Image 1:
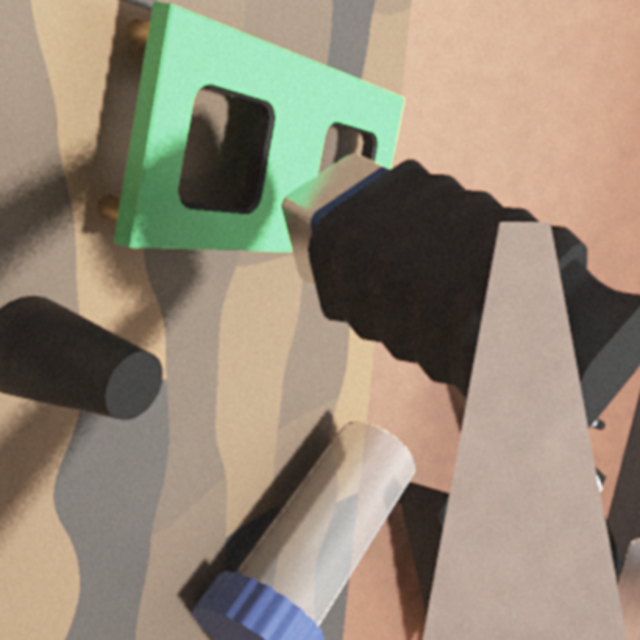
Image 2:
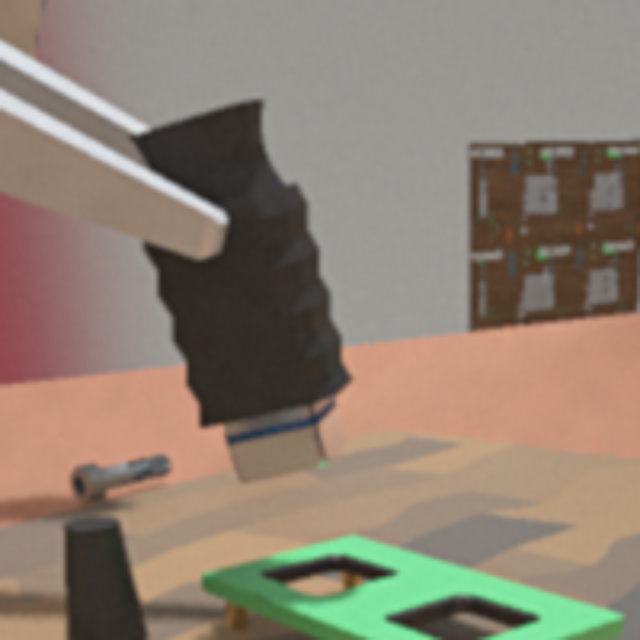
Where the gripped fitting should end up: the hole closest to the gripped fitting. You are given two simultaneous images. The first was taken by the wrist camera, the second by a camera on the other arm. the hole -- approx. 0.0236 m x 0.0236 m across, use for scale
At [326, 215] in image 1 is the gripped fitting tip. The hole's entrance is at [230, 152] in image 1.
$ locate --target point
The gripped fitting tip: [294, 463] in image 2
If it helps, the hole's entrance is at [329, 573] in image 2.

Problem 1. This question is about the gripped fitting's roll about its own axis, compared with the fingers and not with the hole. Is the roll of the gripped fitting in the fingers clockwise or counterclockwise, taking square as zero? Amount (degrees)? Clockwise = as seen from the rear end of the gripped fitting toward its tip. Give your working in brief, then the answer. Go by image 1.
Across its tip, its midline runs from [289, 240] to [360, 191]
Square in the fingers, that would run from [289, 240] to [360, 191]
So it's rolled about 0°
Final answer: 0°

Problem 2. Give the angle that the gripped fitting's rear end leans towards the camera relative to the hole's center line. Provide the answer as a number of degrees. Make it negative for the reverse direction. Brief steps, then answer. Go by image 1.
If it were straight, the gripped fitting would be seen about 56° from end-on
It's seen about 50° from end-on
Its rear end leans 56 - 50 = 6° closer to the camera, so its tip points farther from the camera
Final answer: 6

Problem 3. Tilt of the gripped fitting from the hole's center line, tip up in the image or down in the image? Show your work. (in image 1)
Tip at [326, 215]
50 mm back along its center line: [528, 319]
If it were straight, that would be at [556, 272]
The difference has a component of 50.3 px down in the image
At about 5.62 px/mm, that's 50.3 / 5.62 = 9.0 mm
Its rear end leans asin(9.0 / 50) = 10° that way, so its tip points up in the image
Final answer: Up

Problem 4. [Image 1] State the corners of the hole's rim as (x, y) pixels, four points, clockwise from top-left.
[199, 85], [275, 107], [256, 211], [179, 203]

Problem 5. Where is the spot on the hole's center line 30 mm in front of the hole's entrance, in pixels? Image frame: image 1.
[349, 180]

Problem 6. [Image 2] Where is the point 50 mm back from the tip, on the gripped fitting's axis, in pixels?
[224, 218]

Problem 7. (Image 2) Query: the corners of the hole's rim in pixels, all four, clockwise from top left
[257, 573], [337, 552], [401, 572], [319, 595]

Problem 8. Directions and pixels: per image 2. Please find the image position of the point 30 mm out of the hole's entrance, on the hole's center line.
[322, 440]

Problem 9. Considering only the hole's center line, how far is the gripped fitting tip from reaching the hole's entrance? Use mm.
26.3 mm

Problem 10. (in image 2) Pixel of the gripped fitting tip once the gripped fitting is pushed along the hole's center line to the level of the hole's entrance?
[301, 580]

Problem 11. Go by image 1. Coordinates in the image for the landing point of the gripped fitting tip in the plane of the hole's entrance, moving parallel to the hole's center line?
[222, 189]

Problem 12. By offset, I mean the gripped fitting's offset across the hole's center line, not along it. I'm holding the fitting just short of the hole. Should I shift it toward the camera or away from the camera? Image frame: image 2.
I should shift it away from the camera.

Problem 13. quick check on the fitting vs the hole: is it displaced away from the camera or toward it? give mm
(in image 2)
toward the camera, 4.5 mm
